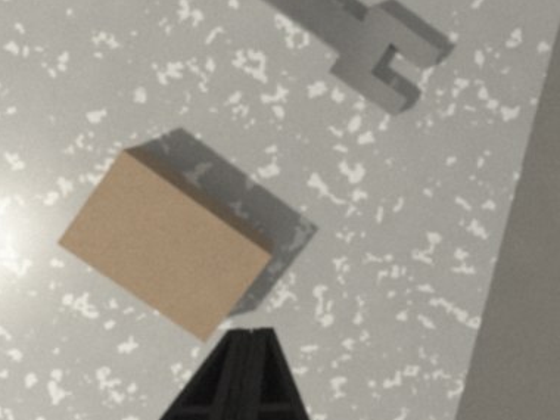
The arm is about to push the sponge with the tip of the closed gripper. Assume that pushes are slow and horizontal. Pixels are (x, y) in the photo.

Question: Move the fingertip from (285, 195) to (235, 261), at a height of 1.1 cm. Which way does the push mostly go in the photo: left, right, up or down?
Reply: down

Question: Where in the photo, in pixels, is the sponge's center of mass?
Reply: (171, 242)

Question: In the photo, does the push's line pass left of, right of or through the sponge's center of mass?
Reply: Right of it

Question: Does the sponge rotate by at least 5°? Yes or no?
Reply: Yes
